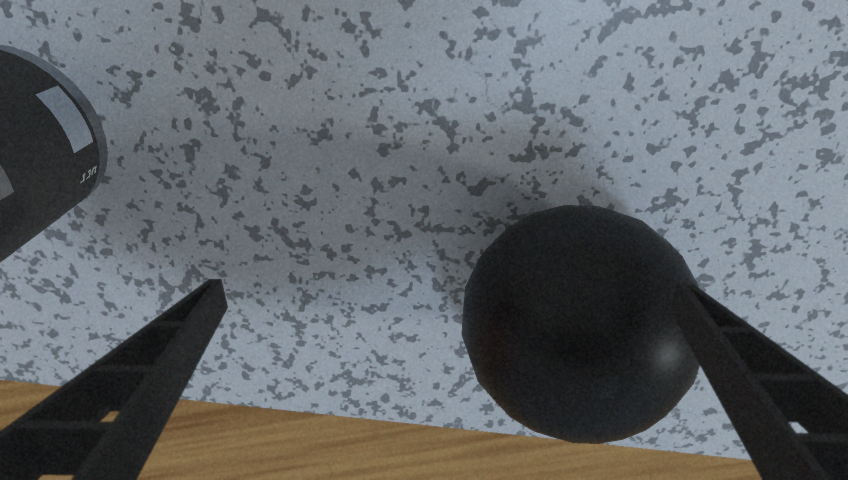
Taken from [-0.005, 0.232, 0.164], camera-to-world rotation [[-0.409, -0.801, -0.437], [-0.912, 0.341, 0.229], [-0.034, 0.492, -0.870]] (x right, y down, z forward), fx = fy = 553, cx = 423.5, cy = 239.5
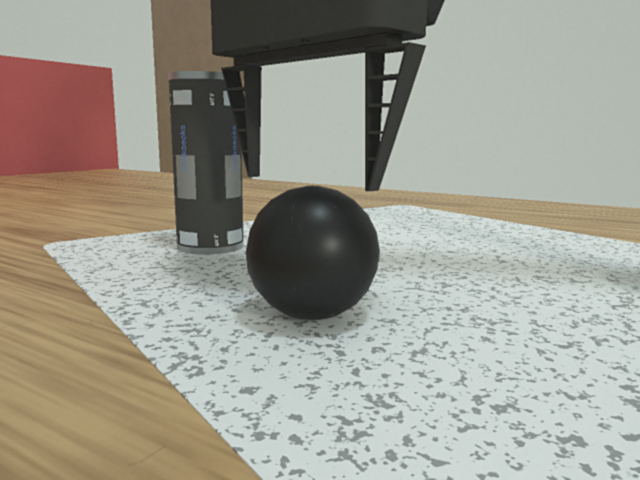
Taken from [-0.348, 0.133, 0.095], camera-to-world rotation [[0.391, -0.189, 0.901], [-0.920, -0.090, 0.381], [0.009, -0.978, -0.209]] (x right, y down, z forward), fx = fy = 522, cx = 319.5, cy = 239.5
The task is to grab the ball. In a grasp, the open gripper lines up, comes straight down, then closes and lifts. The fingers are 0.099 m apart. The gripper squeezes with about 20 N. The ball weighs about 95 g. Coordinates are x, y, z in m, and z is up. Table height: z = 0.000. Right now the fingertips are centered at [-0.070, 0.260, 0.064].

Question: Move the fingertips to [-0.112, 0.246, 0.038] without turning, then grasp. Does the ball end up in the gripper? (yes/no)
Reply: yes

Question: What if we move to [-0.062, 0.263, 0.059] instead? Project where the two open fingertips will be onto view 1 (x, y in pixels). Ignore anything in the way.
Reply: [199, 258] and [643, 260]

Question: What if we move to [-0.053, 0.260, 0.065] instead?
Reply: [173, 233] and [658, 235]

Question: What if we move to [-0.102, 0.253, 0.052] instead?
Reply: [328, 350] and [711, 354]
